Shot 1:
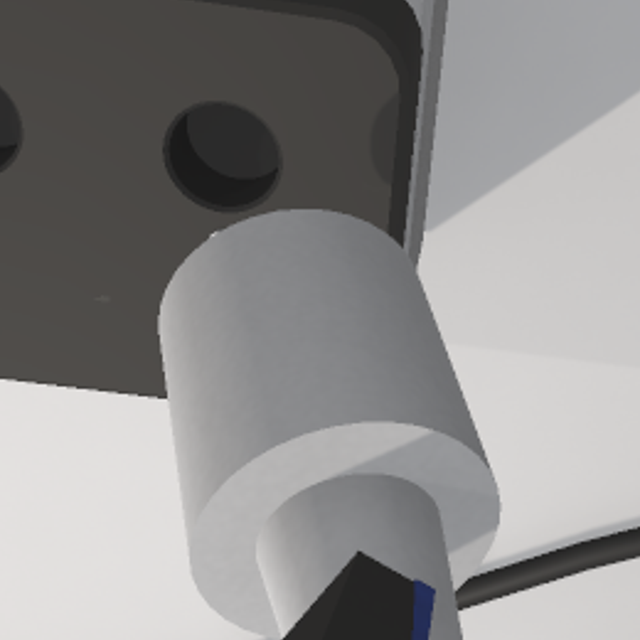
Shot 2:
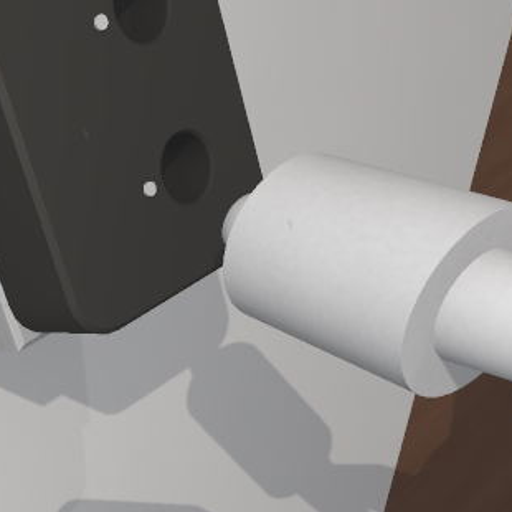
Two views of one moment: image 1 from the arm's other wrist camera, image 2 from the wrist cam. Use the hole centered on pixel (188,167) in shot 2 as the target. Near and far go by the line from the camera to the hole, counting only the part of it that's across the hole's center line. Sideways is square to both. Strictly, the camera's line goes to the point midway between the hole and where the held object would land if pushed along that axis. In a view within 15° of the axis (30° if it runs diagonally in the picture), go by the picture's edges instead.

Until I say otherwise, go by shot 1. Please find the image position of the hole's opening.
[223, 157]

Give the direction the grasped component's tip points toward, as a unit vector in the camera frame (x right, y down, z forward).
[-0.29, -0.63, 0.72]

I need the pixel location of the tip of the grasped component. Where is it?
[281, 266]

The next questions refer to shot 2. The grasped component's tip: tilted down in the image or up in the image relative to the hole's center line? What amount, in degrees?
Up, 20 deg

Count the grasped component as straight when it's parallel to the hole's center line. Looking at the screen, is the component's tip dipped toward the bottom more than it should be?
No

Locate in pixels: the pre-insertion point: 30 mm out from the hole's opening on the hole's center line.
[396, 130]

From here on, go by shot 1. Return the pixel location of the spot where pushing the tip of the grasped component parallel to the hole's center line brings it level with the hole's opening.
[302, 215]

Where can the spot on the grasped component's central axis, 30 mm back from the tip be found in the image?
[345, 520]

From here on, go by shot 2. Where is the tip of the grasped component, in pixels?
[244, 222]

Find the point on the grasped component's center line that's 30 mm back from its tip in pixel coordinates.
[460, 300]

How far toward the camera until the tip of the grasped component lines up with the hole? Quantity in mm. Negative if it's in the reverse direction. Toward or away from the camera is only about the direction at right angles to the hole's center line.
-2.4

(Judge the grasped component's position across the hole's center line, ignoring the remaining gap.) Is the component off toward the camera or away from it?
toward

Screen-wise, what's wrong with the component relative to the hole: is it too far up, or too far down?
It's too far down on the screen.

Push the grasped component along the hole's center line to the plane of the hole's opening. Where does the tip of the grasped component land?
[180, 228]

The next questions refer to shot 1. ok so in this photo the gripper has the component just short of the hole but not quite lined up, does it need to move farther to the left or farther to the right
farther to the left
